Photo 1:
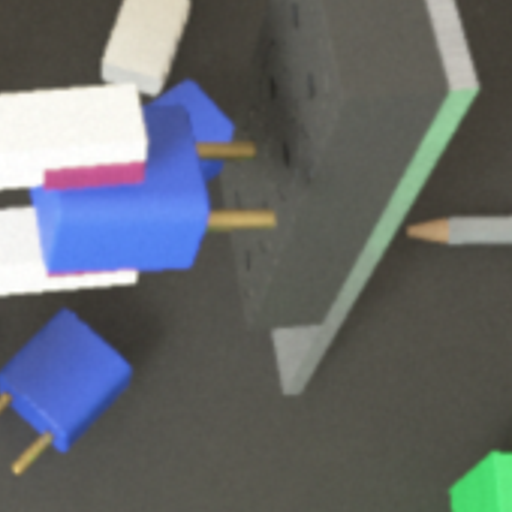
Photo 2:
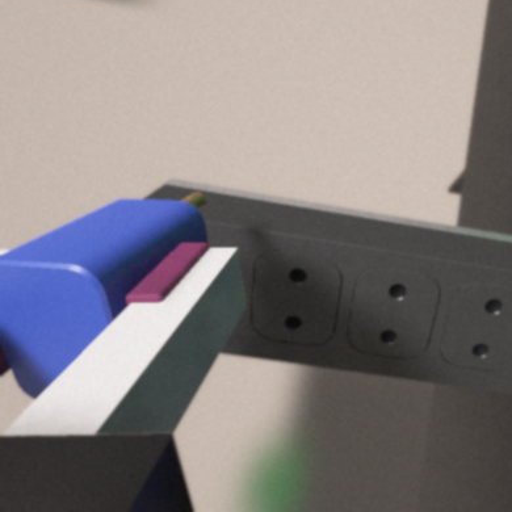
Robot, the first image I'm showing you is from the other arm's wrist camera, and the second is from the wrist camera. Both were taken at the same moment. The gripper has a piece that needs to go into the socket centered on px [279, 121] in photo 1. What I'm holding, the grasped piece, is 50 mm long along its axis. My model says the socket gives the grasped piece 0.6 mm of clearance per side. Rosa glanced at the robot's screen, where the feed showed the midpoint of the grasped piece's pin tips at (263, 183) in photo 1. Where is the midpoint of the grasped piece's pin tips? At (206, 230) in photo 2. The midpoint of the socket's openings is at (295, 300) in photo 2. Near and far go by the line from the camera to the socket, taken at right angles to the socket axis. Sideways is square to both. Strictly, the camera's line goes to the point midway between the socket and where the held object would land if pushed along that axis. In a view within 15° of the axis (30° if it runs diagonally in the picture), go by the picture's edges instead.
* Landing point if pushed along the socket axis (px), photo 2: (223, 212)

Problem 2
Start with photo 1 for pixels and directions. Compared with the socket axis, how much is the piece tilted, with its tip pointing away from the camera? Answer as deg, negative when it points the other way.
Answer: 7
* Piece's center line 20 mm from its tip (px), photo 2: (160, 263)
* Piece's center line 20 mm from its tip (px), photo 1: (175, 186)

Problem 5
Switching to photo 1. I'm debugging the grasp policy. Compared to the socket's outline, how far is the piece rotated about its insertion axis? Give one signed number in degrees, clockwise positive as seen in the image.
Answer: -11°

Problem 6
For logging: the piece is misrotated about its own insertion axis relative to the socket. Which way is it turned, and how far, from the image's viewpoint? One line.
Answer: counterclockwise 11 degrees

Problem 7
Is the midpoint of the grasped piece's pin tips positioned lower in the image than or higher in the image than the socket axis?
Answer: Lower

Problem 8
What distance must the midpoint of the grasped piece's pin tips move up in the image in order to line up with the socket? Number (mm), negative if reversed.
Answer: 14.3

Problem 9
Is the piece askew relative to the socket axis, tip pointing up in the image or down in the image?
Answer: Down

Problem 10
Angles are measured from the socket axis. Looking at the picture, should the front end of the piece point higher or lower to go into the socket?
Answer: higher
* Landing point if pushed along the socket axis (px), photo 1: (319, 178)
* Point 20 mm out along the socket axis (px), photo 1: (199, 128)

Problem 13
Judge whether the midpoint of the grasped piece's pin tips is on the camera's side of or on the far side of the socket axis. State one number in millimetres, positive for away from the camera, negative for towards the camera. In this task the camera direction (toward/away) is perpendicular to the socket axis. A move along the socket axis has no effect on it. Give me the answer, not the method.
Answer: -34.8
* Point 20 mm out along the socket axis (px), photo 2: (279, 339)

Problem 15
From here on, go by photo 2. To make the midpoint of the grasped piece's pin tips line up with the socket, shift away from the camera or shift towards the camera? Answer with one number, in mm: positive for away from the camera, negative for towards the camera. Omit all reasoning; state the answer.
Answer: 15.8

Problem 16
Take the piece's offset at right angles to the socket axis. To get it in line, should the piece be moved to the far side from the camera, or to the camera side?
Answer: To the far side from the camera, 15.8 mm.
